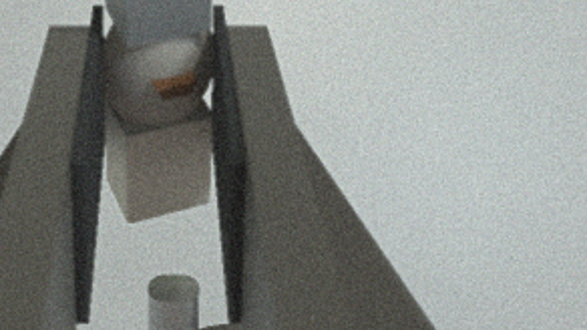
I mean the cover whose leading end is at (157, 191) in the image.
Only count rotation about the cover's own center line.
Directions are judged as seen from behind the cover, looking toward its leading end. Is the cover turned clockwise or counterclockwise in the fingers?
Counterclockwise
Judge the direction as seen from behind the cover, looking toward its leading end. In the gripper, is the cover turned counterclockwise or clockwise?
Counterclockwise
